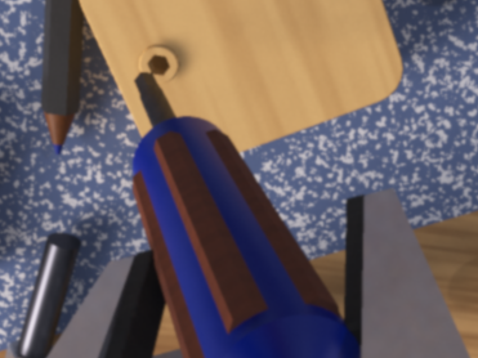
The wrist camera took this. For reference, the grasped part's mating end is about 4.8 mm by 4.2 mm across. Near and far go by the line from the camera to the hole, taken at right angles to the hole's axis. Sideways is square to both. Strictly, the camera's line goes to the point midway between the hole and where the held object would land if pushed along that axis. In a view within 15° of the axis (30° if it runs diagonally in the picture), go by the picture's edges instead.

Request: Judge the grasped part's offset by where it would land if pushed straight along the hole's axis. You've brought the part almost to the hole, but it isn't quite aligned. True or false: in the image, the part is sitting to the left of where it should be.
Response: True

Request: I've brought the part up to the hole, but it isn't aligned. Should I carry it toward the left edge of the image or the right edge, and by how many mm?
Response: The right edge, 0.9 mm

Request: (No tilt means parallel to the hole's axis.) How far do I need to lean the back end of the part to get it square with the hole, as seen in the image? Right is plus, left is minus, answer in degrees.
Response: -15°

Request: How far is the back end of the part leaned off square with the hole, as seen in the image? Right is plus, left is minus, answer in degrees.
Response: 15°

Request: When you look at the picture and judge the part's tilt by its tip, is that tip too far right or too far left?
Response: The tip is too far left.
